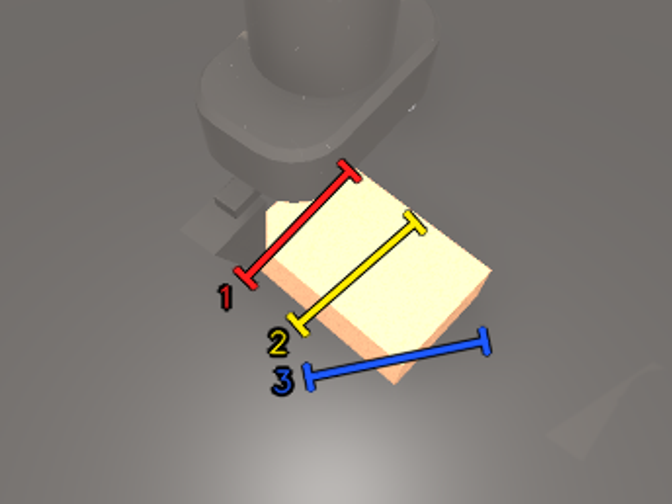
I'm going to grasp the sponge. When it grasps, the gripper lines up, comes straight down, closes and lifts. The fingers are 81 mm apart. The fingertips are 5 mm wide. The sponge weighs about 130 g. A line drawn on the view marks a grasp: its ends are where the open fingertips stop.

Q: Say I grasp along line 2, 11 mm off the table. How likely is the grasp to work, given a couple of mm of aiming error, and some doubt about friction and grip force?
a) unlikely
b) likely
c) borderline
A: b
